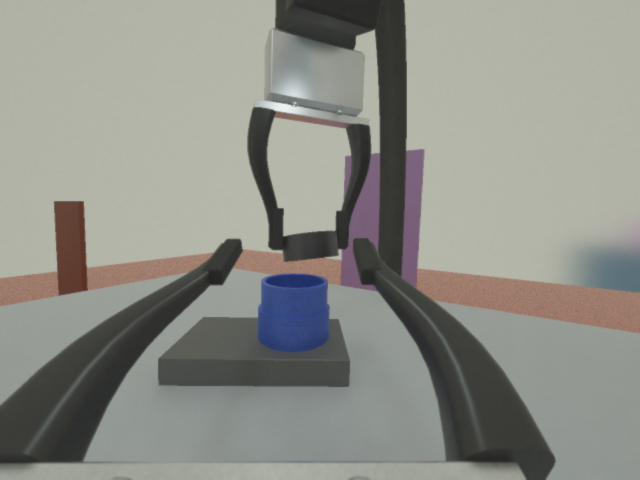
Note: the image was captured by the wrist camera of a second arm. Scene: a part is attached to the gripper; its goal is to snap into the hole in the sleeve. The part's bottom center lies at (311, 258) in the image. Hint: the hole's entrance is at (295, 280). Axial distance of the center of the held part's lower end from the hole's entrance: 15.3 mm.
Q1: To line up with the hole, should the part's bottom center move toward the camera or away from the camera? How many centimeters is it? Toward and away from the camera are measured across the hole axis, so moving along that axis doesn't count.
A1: Can't tell exactly from this view: somewhere between 1.0 cm toward and 0.4 cm away. I'd look again from closer, or from another side.
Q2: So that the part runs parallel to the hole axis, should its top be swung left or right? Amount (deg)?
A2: Right, 8°
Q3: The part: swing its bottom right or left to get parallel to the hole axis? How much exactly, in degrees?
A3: Left, 8°
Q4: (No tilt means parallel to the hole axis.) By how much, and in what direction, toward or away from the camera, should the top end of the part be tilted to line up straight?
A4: 9° toward the camera
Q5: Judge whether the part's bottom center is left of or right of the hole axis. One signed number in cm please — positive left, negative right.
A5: -1.2
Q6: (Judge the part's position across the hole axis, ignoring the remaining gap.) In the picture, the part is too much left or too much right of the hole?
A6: Too much right
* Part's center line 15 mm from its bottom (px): (309, 239)
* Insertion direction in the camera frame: [-0.03, 1.00, 0.08]
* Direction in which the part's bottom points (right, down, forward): [0.11, 0.99, -0.06]
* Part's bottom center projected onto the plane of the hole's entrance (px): (310, 278)
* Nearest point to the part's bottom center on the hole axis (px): (295, 259)
